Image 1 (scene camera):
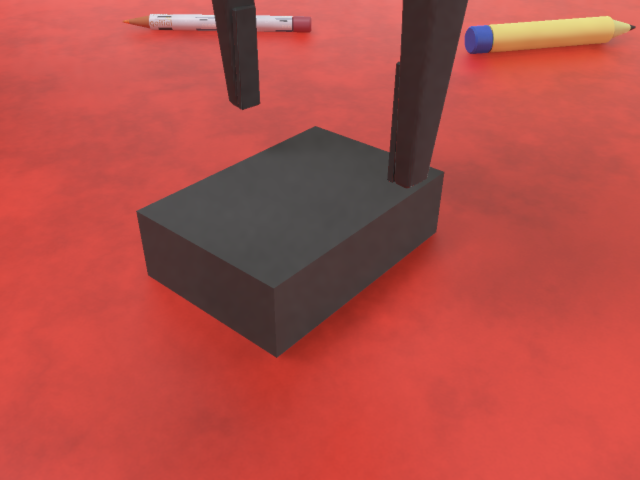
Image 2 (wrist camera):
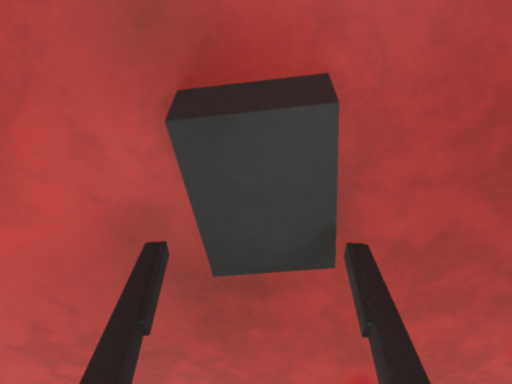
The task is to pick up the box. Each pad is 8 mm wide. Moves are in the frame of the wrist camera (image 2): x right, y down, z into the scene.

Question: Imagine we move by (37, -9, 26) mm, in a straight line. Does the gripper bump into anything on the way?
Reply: Yes.
